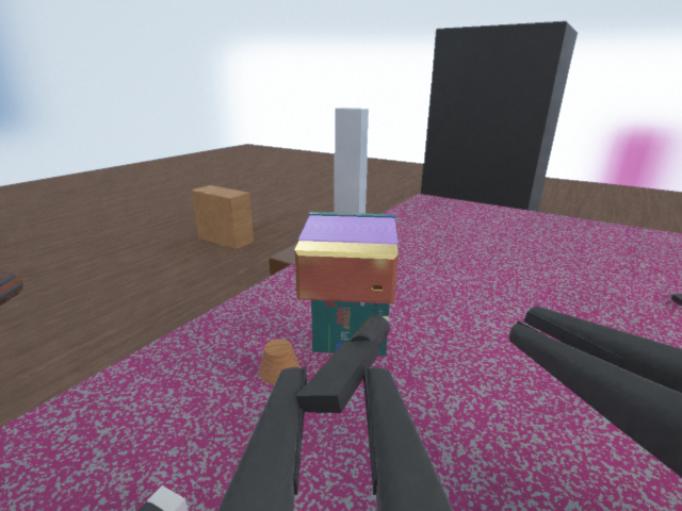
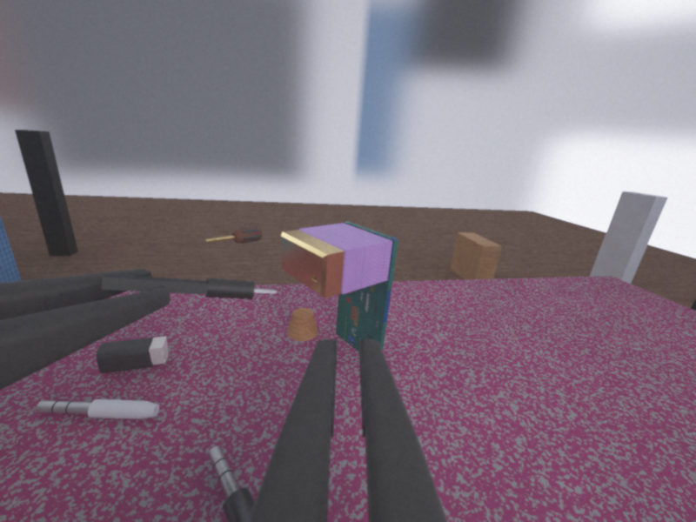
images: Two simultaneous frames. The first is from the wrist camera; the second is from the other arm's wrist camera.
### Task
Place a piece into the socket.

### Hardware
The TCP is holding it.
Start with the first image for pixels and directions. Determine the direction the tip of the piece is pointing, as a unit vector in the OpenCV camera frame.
[0.35, -0.20, 0.91]
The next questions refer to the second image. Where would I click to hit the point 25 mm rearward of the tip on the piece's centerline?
[226, 288]
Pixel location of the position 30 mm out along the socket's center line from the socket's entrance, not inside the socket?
[267, 290]
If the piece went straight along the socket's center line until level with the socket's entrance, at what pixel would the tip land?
[317, 280]
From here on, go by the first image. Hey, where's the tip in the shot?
[384, 317]
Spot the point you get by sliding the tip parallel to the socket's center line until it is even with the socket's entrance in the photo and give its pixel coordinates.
[383, 288]
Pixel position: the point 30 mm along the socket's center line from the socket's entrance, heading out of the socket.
[377, 320]
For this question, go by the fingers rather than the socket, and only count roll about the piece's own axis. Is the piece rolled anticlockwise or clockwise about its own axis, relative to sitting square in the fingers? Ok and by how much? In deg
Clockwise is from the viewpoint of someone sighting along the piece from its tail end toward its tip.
Hard to tell from this view: probably between 12° clockwise and 20° anticlockwise. I'd look again from closer, or from another side.
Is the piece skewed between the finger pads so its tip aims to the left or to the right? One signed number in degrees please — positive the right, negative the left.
21
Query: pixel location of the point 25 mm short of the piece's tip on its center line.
[368, 338]
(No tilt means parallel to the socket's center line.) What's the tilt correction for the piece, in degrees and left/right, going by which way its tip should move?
15° left
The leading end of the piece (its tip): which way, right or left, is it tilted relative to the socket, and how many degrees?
Right, 15°
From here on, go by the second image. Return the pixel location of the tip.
[276, 291]
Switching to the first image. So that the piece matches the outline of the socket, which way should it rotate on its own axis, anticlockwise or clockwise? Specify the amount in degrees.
Unclear from this view: probably between 39° clockwise and 7° clockwise. I'd look again from closer, or from another side.
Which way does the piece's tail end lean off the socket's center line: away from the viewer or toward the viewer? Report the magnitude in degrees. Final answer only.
13° toward
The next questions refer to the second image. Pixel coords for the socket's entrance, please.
[314, 278]
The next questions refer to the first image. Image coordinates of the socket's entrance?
[377, 287]
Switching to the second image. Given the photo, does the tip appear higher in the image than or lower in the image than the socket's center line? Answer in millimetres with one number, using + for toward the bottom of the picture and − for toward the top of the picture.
1.7
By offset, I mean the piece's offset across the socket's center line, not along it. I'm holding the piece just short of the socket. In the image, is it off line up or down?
down
